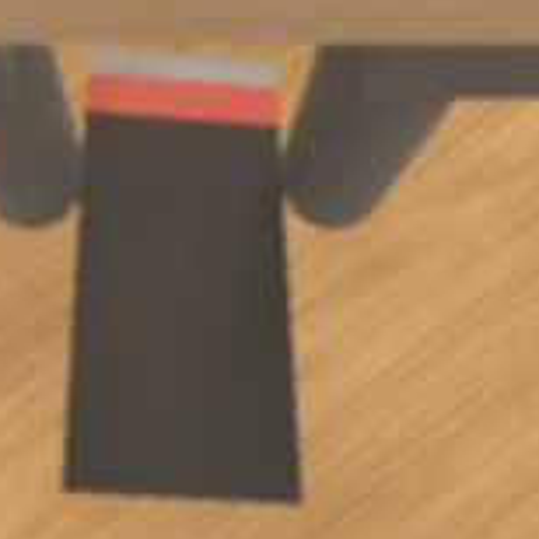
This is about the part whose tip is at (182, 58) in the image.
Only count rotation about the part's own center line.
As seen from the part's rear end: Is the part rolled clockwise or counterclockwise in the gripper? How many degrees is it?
7 degrees clockwise
